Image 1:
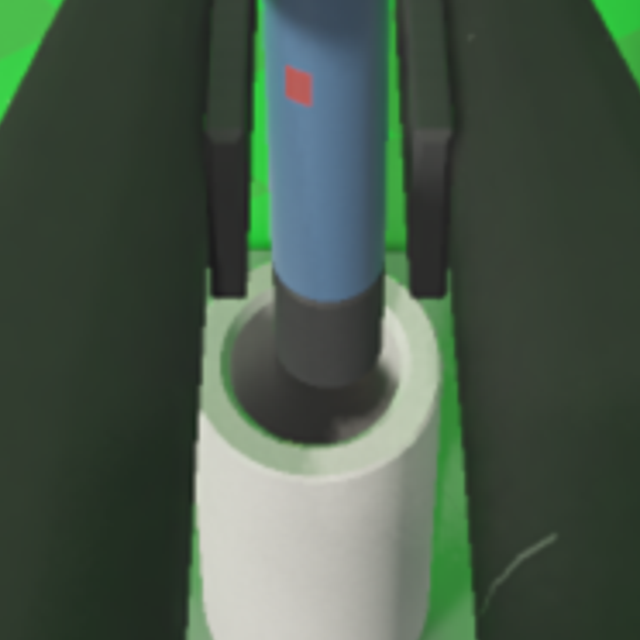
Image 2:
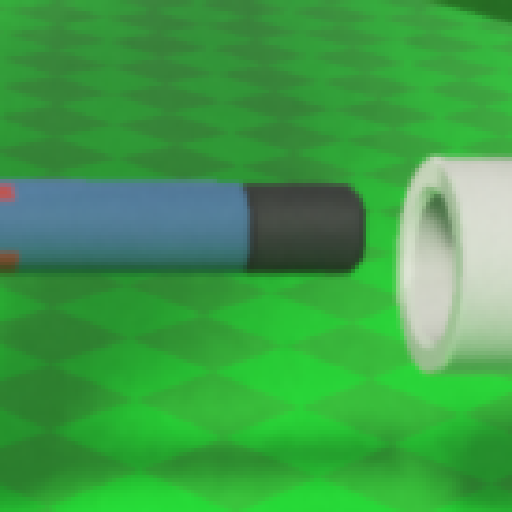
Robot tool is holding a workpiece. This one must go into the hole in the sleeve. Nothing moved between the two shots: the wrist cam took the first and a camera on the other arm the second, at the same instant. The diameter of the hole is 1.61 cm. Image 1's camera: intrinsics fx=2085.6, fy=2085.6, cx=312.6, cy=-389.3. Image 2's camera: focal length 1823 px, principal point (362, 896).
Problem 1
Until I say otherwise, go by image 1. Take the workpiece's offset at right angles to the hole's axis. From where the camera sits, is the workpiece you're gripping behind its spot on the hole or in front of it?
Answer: In front

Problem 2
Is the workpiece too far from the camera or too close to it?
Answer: Too close to the camera, by 4 mm.

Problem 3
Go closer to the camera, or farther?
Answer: Farther.

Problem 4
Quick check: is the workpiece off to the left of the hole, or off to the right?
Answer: It's off to the right.

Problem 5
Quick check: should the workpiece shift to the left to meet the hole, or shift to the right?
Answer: It should shift to the left.

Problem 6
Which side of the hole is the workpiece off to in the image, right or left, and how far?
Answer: Right, 1 mm
